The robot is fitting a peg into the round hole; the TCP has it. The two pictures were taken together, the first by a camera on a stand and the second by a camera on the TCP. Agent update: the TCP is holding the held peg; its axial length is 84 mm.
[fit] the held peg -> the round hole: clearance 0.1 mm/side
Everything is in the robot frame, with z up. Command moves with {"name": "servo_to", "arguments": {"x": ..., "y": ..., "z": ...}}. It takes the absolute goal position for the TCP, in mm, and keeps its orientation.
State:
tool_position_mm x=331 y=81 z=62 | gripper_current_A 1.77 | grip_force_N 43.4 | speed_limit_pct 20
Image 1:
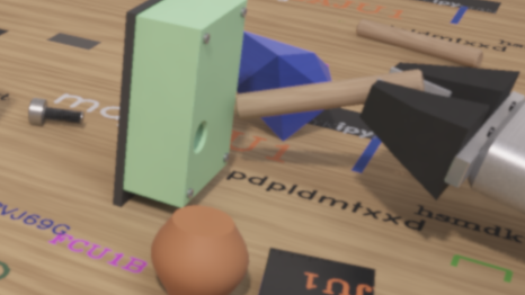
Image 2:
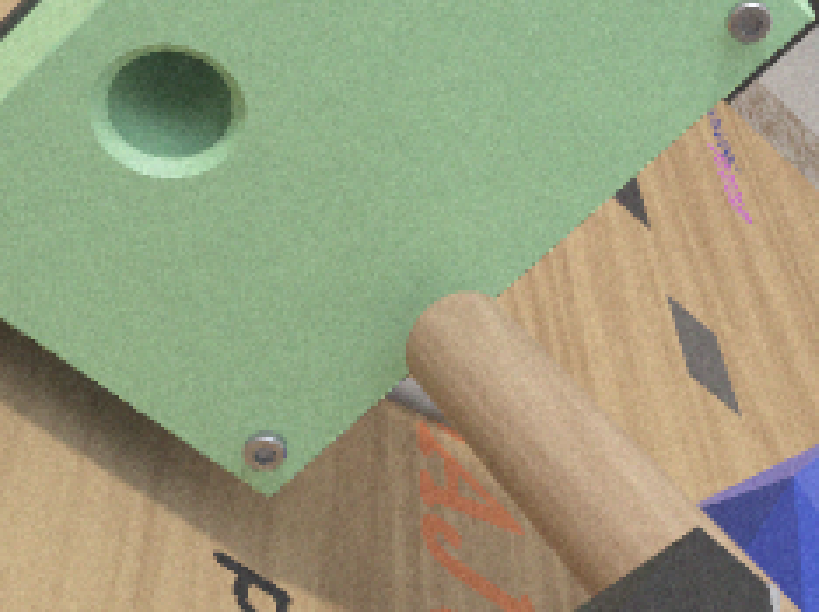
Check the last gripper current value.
1.77 A
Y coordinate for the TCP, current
81 mm
